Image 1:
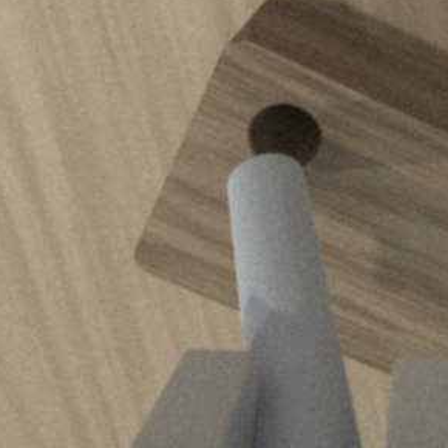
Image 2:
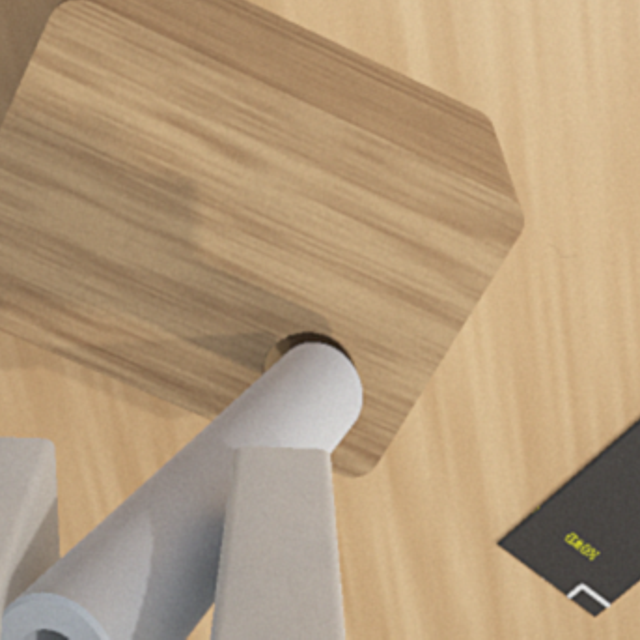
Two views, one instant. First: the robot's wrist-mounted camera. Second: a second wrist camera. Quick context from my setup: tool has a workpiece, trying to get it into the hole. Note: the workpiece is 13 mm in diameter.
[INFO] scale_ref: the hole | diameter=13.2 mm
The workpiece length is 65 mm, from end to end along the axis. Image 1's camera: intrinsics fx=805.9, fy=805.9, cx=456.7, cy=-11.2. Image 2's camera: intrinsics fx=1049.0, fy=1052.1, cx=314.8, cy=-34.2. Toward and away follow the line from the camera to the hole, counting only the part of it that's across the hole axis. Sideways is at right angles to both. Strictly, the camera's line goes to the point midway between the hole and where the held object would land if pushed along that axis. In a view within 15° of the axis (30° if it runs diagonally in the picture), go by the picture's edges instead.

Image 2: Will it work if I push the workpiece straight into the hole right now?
Not yet. Swing the workpiece's rear end 19° to the right and 17° away from the viewer, pivoting on its tip. Shift the workpiece 1 mm to the left and 4 mm away from the viewer. Then push it straight in.
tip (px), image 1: (266, 182)
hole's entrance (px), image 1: (285, 138)
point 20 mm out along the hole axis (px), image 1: (257, 195)
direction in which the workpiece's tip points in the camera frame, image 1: [-0.30, -0.52, 0.80]
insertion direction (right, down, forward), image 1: [0.02, -0.28, 0.96]
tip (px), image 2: (317, 390)
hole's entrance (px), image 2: (308, 372)
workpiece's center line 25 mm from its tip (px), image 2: (246, 467)
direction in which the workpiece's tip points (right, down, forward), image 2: [0.34, 0.02, 0.94]
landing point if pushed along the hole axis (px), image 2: (318, 349)
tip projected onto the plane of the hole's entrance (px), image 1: (278, 157)
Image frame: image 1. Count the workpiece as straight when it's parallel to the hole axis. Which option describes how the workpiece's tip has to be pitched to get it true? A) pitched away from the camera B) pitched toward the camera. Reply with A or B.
A
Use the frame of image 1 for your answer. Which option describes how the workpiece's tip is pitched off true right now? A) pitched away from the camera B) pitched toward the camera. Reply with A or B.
B
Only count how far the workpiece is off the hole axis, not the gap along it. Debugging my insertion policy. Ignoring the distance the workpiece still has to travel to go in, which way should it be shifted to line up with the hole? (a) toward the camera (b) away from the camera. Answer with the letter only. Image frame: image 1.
a
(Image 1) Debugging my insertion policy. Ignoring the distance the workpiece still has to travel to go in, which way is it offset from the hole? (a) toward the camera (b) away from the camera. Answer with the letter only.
b
